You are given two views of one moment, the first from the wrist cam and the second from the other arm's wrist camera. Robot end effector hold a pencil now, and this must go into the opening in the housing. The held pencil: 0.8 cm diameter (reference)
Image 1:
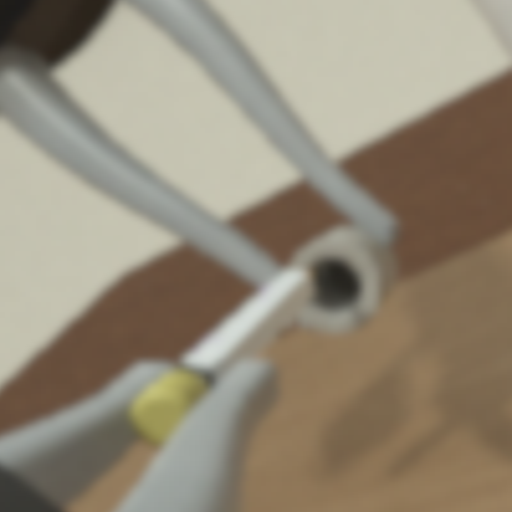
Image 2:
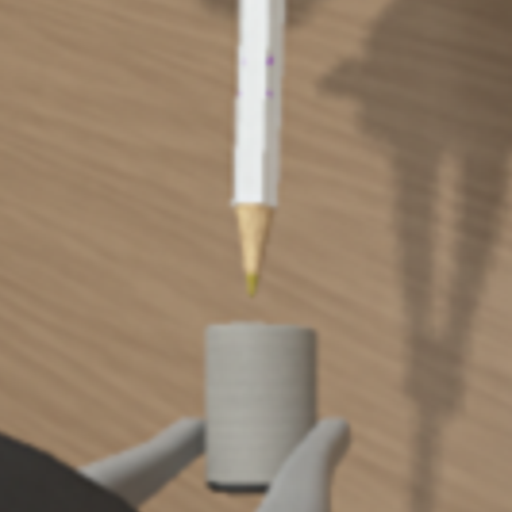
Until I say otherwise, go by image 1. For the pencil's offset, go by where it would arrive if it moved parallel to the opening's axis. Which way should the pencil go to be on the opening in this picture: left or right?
right
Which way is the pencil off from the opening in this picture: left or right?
left
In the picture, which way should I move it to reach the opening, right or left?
right
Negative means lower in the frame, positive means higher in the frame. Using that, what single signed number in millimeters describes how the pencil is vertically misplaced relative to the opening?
+3.7 mm
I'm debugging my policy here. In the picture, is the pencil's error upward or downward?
Upward
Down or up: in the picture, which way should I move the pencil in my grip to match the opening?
down
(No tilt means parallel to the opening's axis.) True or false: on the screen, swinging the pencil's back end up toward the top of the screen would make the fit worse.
False
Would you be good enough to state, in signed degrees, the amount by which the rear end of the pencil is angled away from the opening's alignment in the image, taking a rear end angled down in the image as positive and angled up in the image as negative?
+2°
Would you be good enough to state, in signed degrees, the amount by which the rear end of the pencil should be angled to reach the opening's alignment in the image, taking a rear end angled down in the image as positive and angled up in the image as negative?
-2°
